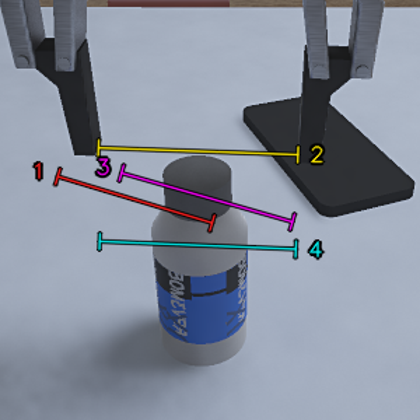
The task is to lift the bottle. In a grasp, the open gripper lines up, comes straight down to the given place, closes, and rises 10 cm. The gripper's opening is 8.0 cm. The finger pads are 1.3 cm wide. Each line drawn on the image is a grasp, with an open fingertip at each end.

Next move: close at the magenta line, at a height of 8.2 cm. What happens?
It's held firmly, and lifts cleanly.
